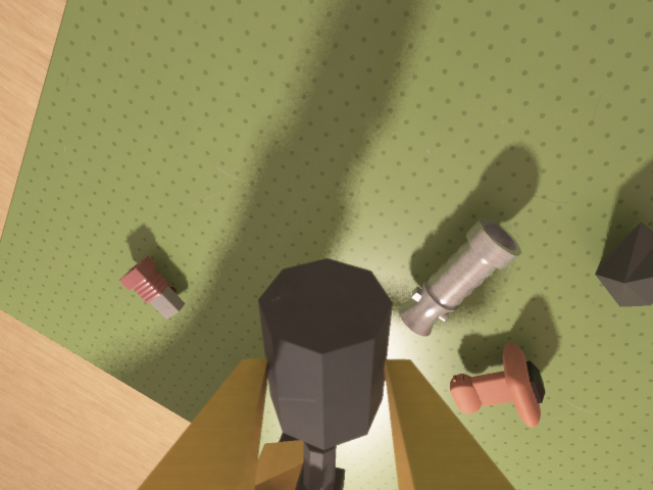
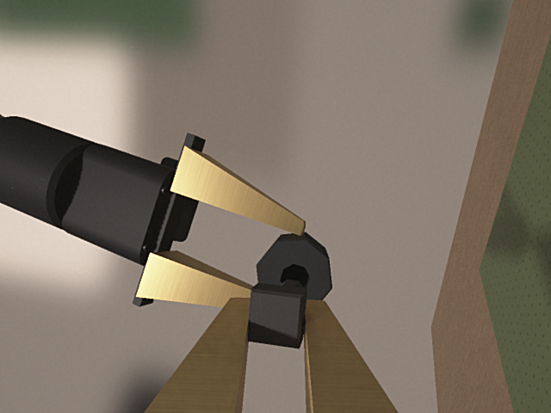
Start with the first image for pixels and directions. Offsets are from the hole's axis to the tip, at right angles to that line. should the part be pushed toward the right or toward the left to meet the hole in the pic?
toward the right
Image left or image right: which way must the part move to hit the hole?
Image right
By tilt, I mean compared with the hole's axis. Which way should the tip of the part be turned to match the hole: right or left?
Left
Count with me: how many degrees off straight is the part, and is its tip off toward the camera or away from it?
5.7 degrees, away from the camera.
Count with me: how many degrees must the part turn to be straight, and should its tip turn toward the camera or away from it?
5.7 degrees, toward the camera.
